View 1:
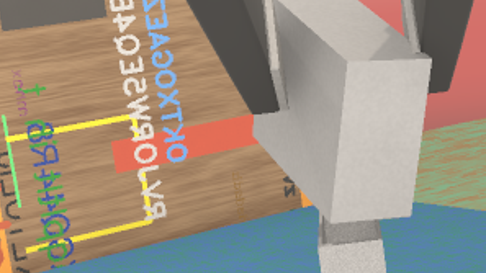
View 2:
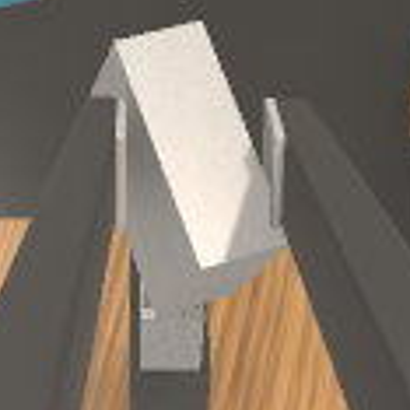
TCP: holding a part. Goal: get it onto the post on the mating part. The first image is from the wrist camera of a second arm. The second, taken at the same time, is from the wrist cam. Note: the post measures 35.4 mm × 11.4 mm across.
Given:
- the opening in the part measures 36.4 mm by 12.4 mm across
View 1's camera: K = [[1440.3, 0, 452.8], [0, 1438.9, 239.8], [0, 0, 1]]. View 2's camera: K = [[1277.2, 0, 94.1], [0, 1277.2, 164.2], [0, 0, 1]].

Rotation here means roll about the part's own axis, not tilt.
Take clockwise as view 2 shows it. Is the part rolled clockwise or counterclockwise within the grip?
Counterclockwise

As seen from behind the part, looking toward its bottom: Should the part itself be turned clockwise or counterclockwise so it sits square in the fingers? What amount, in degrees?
Clockwise, 21°
